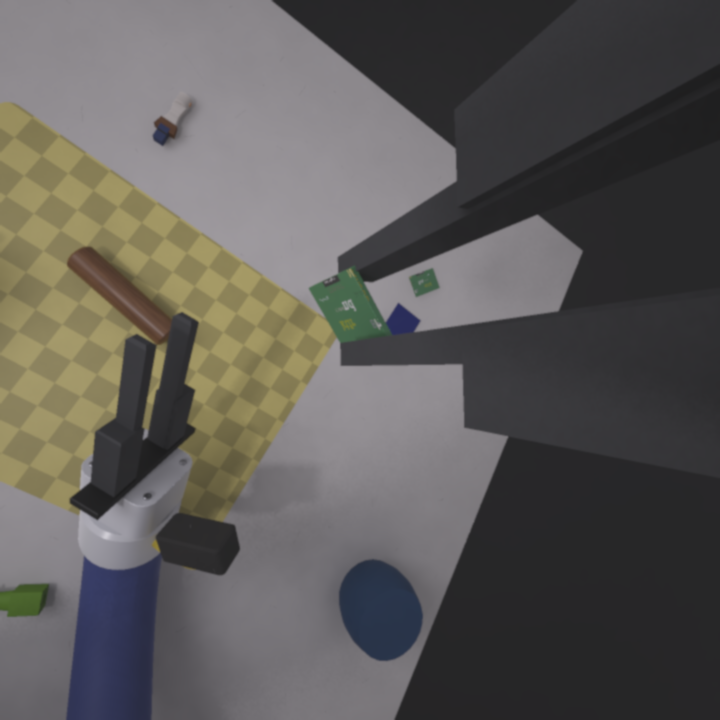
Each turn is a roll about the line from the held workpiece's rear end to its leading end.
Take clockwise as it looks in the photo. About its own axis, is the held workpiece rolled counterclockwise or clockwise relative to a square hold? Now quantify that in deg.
31 degrees counterclockwise

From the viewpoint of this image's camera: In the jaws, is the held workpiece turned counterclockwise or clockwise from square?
Counterclockwise

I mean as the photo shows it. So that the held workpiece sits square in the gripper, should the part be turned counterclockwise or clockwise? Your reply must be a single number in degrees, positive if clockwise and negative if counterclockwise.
+31

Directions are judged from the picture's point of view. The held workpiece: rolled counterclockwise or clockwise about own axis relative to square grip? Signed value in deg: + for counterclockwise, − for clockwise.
+31
